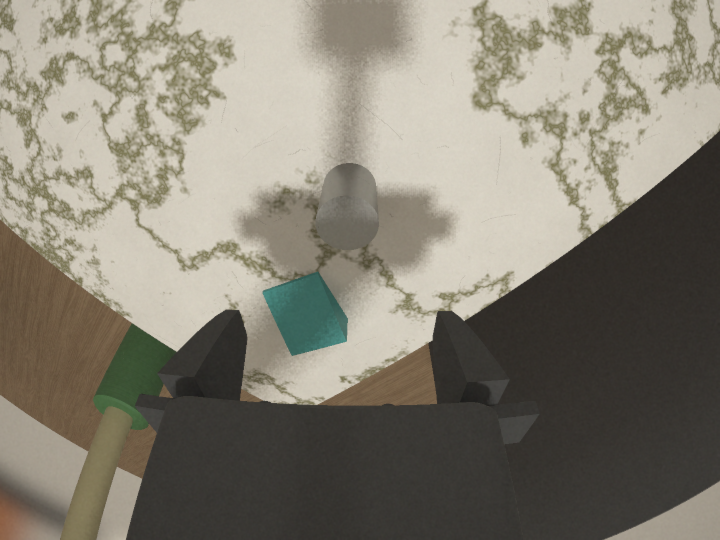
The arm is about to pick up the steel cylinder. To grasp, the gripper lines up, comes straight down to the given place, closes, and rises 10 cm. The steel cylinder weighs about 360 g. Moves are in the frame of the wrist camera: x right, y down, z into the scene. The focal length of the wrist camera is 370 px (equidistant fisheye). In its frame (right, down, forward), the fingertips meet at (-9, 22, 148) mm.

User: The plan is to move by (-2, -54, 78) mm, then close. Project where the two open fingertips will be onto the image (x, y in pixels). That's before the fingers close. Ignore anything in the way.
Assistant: (279, 218) and (406, 218)

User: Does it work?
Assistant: Yes
